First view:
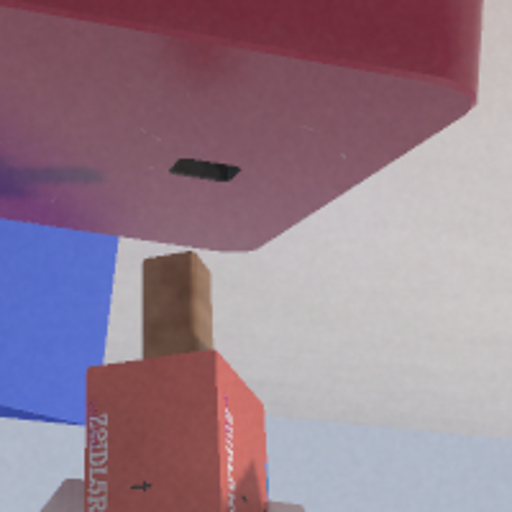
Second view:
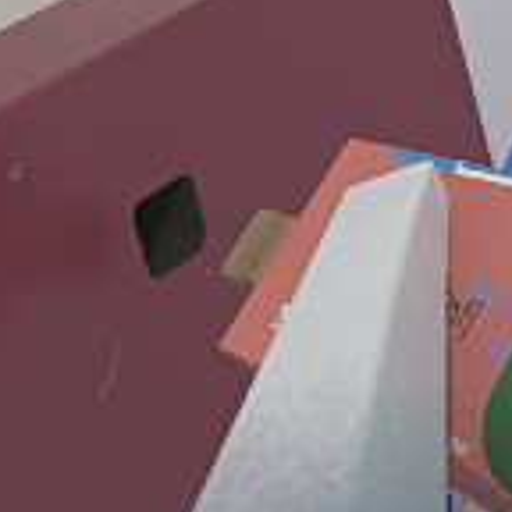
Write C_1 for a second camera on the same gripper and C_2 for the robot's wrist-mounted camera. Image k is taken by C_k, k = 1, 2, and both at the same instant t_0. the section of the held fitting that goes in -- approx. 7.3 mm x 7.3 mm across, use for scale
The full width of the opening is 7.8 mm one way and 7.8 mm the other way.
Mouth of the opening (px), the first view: (204, 170)
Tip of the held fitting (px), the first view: (176, 266)
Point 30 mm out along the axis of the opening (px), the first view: (179, 401)
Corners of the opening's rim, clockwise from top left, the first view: (181, 157), (241, 167), (226, 182), (169, 173)
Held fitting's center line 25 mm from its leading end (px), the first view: (180, 458)
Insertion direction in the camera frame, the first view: [0.12, -0.97, 0.19]
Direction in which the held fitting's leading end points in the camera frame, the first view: [0.00, -0.90, 0.45]
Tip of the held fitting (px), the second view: (265, 258)
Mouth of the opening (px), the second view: (171, 226)
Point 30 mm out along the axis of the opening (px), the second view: (388, 251)
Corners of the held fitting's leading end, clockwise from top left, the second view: (260, 203), (313, 245), (270, 312), (216, 271)
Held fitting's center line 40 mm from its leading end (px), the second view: (497, 340)
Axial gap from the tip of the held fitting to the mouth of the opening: 13.0 mm
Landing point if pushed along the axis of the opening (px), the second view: (177, 246)
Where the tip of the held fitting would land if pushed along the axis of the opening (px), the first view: (187, 167)
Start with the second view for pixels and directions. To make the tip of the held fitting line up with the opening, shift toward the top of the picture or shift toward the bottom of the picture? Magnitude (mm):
Up, 1.9 mm
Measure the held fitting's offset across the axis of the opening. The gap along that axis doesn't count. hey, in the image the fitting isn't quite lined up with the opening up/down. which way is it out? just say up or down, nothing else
down
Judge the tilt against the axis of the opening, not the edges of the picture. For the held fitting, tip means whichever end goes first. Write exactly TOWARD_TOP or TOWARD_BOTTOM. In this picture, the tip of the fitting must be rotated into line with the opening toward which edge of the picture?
TOWARD_BOTTOM
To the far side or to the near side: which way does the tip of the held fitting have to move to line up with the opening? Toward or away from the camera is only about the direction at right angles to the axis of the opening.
Near side
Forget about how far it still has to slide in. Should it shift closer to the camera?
Yes
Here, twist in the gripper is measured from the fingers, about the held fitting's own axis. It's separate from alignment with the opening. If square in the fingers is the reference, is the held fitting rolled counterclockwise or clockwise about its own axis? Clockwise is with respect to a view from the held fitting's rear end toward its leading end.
Counterclockwise
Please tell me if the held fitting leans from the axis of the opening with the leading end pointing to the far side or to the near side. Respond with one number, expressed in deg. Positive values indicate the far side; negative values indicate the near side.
16
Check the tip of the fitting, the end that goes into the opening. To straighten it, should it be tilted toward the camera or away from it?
Toward the camera
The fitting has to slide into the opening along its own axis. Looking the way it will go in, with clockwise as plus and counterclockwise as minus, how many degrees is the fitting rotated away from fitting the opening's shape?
-32°
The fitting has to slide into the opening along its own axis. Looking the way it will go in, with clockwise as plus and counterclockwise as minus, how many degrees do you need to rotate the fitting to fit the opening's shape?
+32°
